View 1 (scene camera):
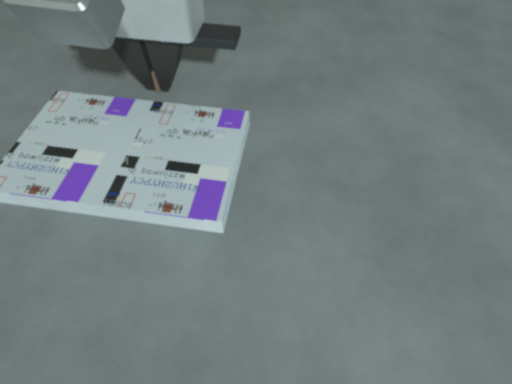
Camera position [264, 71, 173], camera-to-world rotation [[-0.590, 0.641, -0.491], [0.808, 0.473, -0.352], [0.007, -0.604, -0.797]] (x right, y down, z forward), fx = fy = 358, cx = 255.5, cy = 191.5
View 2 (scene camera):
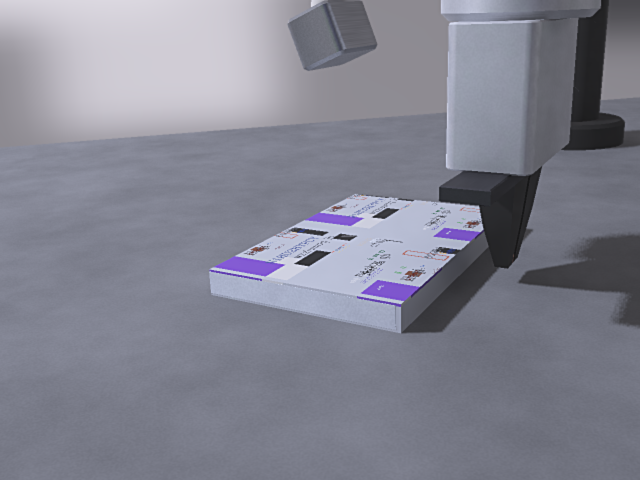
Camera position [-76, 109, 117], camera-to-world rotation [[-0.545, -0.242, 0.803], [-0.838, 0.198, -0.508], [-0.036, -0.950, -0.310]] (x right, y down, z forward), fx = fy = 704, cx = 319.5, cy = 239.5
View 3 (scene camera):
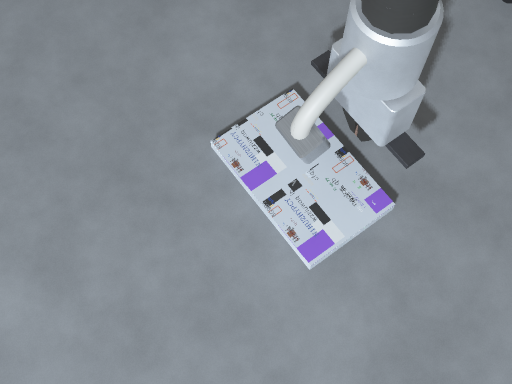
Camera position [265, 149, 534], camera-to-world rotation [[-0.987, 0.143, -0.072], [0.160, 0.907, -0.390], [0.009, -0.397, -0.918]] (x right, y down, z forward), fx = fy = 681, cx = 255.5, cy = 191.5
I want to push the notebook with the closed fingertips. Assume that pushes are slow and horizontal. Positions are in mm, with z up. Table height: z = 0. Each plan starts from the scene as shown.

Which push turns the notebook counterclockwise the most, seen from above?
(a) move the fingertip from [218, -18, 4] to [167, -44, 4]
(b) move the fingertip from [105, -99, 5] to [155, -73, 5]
(a)
